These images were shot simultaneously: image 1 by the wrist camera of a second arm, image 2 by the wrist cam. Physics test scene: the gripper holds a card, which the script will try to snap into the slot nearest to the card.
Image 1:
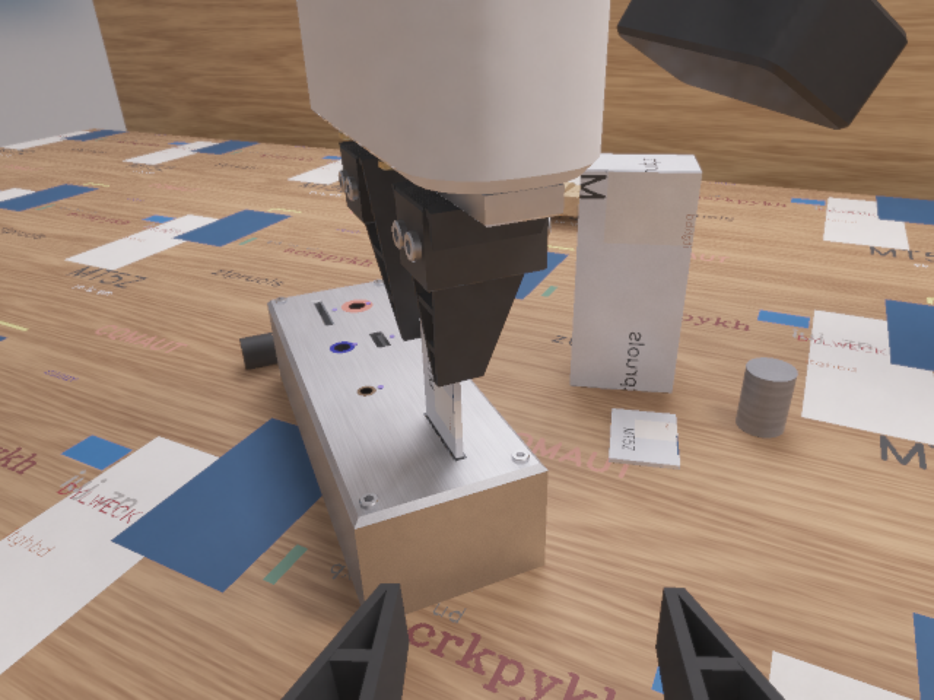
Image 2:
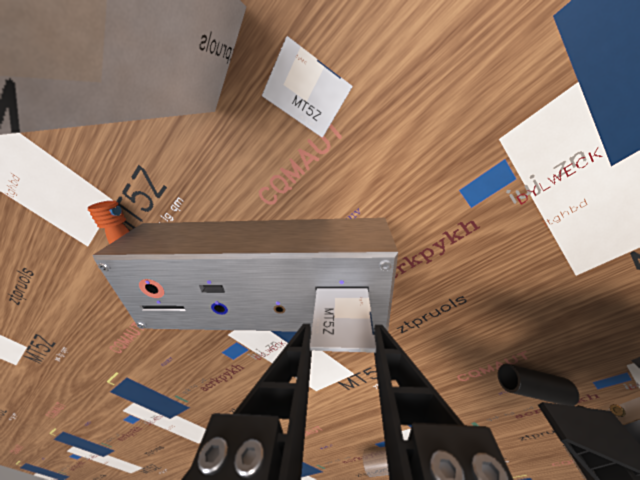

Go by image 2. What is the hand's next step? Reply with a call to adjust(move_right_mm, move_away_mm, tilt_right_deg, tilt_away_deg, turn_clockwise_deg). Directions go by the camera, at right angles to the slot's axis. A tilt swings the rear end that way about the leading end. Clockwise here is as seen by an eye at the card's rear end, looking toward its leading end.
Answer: adjust(-0.1, -0.1, 0, 0, 0)
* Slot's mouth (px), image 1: (444, 434)
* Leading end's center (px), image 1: (444, 434)
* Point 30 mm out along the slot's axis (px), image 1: (438, 341)
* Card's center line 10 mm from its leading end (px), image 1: (442, 404)
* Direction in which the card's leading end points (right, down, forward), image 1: [0.03, 0.88, 0.47]
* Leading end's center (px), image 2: (342, 289)
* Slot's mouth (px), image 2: (341, 289)
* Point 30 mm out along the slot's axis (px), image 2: (342, 344)
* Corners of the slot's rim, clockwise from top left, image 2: (316, 287), (367, 287), (367, 291), (316, 291)
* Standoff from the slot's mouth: 0.2 mm
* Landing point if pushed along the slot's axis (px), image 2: (342, 289)
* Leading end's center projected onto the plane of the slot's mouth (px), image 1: (444, 434)
